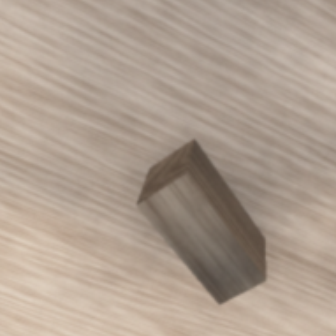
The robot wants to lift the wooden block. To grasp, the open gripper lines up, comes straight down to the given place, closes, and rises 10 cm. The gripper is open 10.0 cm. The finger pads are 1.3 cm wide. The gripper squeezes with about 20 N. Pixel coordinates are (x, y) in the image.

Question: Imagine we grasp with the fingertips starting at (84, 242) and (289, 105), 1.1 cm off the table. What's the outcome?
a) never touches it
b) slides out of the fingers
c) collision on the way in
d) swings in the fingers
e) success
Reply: e
